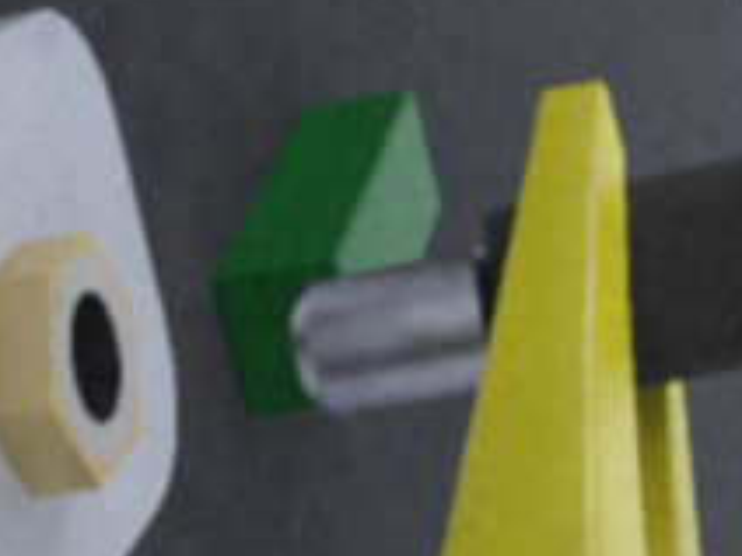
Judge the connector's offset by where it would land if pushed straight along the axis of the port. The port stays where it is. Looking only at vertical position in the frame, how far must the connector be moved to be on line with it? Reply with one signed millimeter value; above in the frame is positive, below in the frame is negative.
+1.9 mm
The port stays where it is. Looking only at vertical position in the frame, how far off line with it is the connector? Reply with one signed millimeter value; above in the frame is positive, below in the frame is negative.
-1.9 mm
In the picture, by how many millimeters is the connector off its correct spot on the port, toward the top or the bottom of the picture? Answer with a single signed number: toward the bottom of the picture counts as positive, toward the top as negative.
+1.9 mm
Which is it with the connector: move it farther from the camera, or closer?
Move it farther from the camera, 1.9 mm.
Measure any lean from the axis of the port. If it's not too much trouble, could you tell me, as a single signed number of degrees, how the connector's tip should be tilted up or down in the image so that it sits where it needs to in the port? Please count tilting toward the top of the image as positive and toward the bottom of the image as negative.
+3.0°
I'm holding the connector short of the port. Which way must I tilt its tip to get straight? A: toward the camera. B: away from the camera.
B
